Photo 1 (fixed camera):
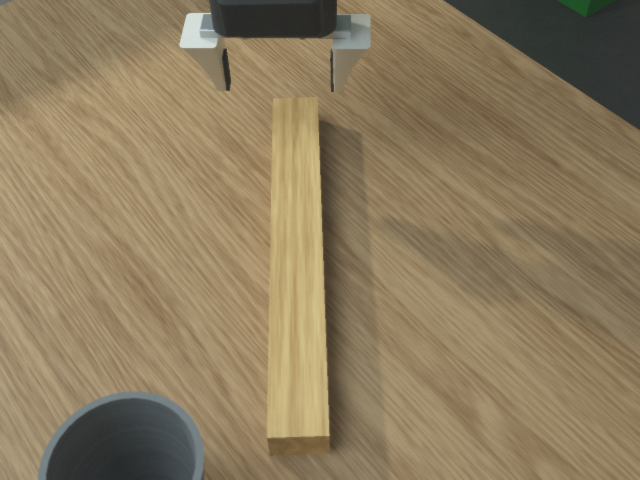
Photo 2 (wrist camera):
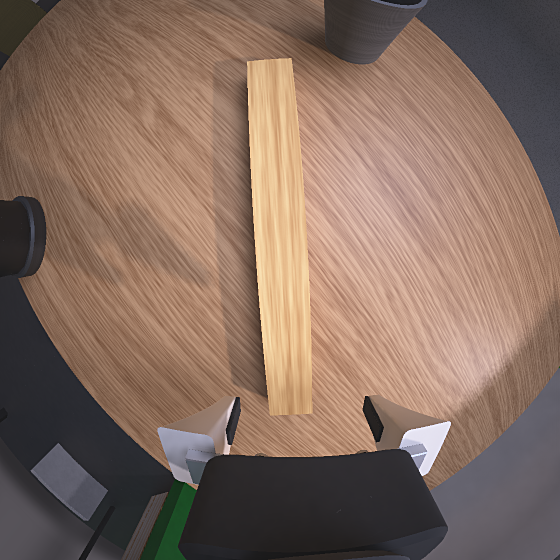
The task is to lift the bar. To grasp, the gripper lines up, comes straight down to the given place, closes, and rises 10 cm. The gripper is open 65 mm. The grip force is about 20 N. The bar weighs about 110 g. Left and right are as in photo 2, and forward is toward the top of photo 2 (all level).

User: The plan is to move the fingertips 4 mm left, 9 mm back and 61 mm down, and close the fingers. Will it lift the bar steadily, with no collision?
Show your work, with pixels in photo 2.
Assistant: Open fingertips: (249, 365) and (335, 366)
Their height above the table: 8 mm
Way in: clear.
The fingers overlap it by 13 mm from their tips.
Width at the pads: 32 mm
Once gripped, the pads press on it about 5° from head-on.
Weight: about 110 g
Center of mass: (280, 233), 97 mm horizontally from the middle of where it's gripped
The pads can hold that.
Answer: Yes.

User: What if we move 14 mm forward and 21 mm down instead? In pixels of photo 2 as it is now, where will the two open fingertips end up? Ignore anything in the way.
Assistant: (245, 363) and (356, 363)

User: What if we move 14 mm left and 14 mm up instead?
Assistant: (207, 417) and (342, 421)

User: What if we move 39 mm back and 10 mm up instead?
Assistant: (243, 464) and (356, 462)

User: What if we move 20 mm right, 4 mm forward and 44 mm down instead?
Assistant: (281, 361) and (374, 359)
